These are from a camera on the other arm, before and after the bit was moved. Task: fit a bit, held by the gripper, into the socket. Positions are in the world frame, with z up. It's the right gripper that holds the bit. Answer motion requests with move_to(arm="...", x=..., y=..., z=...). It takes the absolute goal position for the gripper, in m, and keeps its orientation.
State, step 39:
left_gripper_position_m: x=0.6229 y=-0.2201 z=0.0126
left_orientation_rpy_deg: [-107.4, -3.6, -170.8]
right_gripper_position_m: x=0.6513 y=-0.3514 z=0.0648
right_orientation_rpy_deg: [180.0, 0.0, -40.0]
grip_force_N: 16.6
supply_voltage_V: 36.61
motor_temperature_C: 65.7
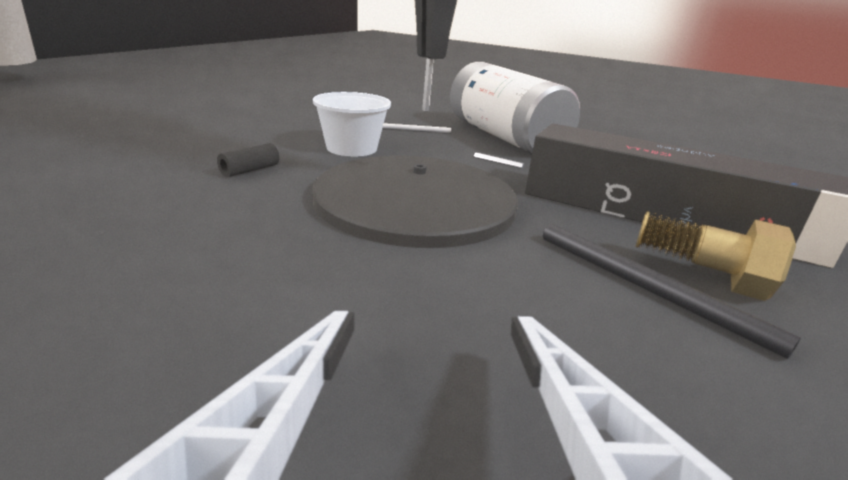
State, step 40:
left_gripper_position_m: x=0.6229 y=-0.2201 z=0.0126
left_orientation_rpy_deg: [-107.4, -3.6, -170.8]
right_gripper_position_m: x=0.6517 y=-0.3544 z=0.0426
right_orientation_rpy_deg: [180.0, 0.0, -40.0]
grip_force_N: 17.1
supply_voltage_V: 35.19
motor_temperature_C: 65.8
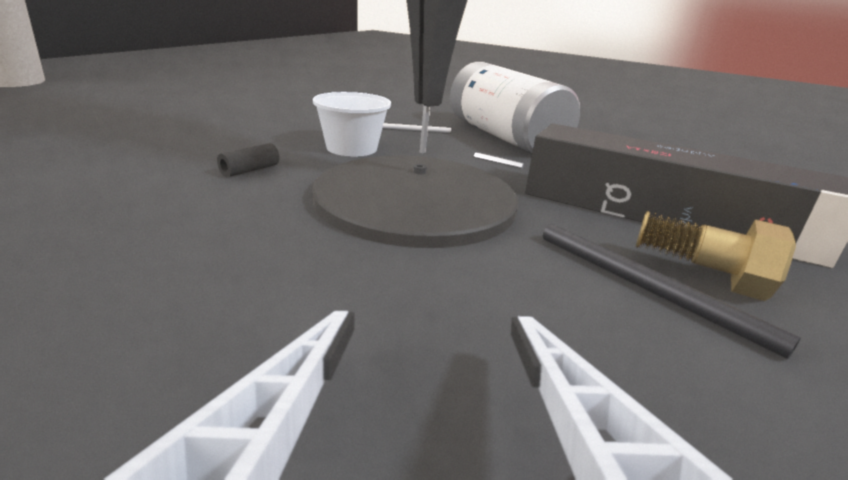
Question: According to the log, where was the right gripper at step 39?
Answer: x=0.6513 y=-0.3514 z=0.0648

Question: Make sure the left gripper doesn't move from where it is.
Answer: move_to(arm="left", x=0.6229, y=-0.2201, z=0.0126)
